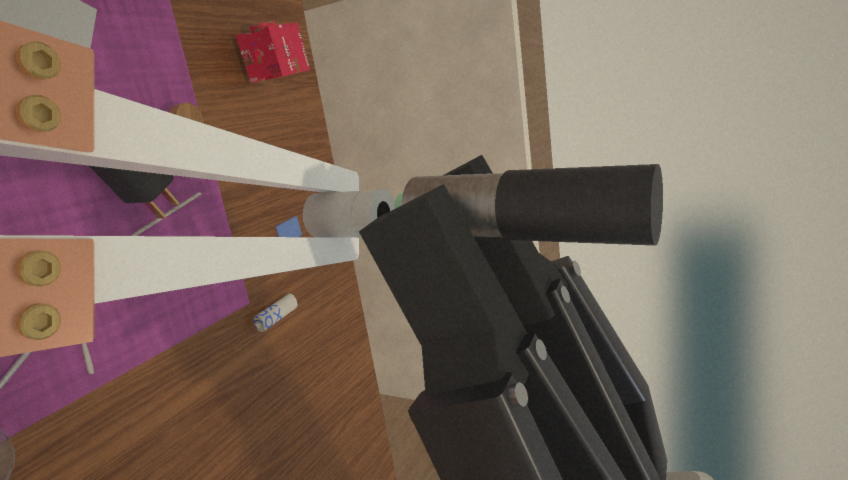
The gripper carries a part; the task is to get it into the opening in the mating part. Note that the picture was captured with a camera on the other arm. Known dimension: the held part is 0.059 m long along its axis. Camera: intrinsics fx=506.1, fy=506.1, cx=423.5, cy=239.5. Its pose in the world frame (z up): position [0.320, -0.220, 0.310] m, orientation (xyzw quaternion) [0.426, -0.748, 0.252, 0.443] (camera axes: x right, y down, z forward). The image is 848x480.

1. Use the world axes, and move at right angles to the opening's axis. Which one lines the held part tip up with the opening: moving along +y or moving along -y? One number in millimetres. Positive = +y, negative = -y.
-7

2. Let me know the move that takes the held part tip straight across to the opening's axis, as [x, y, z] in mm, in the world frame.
[-5.8, -7.1, 0.0]

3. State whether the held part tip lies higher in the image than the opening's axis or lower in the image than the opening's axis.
higher

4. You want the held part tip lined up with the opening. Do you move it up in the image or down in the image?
down

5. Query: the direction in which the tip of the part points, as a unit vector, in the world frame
[0.00, -0.07, -1.00]

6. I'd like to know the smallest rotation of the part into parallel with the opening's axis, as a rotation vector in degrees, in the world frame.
[4, 0, 0]

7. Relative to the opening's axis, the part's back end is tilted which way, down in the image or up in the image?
down

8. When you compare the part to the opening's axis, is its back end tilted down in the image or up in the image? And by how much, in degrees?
down, 2°

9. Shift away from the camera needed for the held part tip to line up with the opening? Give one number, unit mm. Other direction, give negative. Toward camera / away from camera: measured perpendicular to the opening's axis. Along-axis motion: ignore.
9

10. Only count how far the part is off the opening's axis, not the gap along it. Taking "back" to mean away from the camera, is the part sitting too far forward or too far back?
too far forward

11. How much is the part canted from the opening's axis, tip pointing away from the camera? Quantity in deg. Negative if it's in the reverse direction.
4

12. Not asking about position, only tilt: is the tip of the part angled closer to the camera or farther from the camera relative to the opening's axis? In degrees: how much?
farther, 4°

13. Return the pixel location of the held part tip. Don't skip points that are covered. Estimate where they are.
[401, 205]

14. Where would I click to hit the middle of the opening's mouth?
[383, 213]

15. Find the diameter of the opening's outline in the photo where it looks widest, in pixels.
25 px

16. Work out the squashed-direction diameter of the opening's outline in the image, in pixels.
14 px

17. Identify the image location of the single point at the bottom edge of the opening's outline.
[384, 225]

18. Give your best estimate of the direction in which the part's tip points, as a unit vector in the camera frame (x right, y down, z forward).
[-0.84, -0.03, 0.54]

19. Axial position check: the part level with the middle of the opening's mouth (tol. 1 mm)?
no

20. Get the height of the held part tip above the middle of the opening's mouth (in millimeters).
11 mm

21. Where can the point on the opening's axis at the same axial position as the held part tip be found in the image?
[419, 212]

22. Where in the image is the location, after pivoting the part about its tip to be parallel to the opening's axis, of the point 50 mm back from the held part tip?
[611, 197]

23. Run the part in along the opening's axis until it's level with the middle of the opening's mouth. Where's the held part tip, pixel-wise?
[364, 206]
